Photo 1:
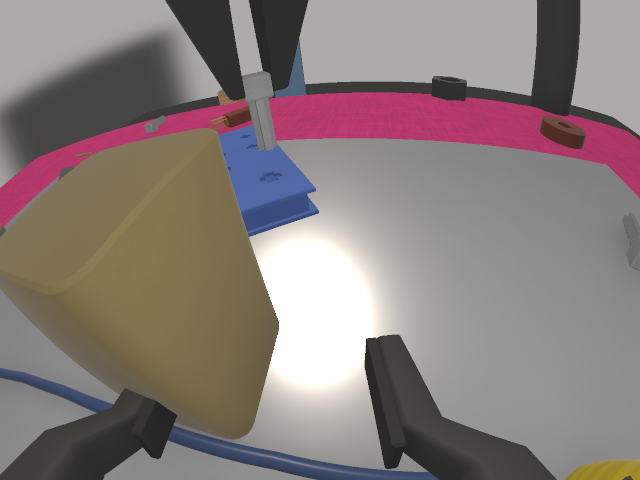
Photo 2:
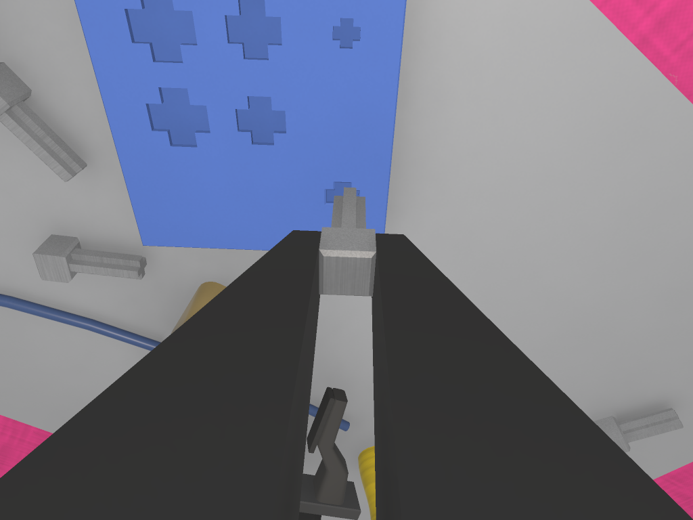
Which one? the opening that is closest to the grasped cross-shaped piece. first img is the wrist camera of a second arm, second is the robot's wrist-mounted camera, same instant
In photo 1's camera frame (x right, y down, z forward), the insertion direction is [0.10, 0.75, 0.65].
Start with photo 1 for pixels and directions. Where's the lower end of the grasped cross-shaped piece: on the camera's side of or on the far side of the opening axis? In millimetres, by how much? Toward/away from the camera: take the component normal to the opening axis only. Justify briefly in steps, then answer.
Photo 1: tip at (267, 148), opening at (270, 176)
Photo 2: tip at (349, 201), opening at (342, 197)
Let g be the gap along the axis, d the offset away from photo 1's camera, and s the offset to the right in photo 1
s ≈ 1.4 mm
In photo 1 it looks 13.5 mm out along the axis: 0.89 g + 0.45 d = 13.5
In photo 2 it looks 0.8 mm out along the axis: 0.48 g - 0.87 d + 0.11 s = 0.8
Solving: g = 12.2 mm, d = 6.0 mm
Final answer: Far side, 6.0 mm
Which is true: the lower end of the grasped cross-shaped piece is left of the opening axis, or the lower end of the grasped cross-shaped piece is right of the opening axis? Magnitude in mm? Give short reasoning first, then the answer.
Tip at (267, 148), opening at (270, 176)
Gap along the axis ≈ 12.1 mm
Pushed straight in, it lands at (272, 170)
Its miss has a component of 3.0 px right
Scale that way ≈ 2.08 px/mm
Offset = 3.0 / 2.08 = 1.4 mm
Final answer: Right, 1.4 mm
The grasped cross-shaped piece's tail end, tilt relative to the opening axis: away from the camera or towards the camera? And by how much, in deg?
Away, 2°
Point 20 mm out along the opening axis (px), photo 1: (262, 137)
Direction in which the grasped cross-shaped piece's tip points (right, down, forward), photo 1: [0.12, 0.77, 0.62]
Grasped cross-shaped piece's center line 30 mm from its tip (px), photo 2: (347, 261)
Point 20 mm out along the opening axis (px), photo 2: (339, 233)
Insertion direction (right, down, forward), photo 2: [0.03, -0.59, 0.81]
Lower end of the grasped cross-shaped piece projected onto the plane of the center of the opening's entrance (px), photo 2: (350, 181)
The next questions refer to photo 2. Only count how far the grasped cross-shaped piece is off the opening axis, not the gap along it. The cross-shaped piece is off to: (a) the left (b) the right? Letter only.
b
